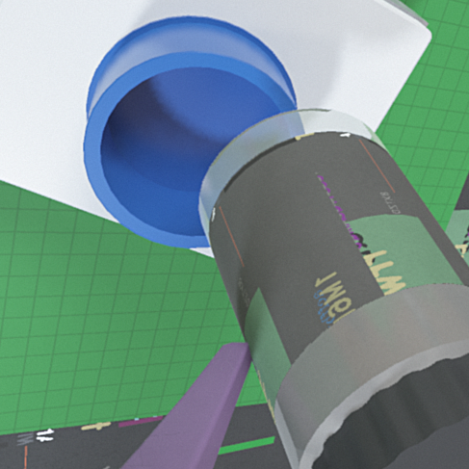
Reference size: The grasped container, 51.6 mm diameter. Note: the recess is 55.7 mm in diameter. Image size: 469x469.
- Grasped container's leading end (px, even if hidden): [295, 186]
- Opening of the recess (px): [199, 155]
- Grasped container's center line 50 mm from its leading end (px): [365, 318]
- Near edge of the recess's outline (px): [178, 68]
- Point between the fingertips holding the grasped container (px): [395, 351]
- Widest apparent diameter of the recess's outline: 192 px
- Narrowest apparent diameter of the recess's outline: 169 px
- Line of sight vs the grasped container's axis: 42°
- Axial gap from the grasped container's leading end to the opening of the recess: 37.3 mm
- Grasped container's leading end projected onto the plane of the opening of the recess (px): [278, 135]
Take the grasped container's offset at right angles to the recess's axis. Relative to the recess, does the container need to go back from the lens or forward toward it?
Back from the lens, 1.6 mm.
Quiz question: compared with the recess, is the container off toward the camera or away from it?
Toward it
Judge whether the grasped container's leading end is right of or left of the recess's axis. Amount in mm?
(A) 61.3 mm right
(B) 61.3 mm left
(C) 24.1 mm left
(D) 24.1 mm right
D
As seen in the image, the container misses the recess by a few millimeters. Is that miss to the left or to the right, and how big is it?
To the right, 24.1 mm
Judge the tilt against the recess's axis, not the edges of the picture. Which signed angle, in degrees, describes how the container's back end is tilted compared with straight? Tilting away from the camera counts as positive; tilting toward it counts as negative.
+14°
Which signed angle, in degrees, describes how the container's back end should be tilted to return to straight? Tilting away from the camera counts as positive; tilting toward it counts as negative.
-14°
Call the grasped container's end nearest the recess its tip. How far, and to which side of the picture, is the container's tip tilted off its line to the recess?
8° to the left
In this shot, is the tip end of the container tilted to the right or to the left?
It's tilted to the left.
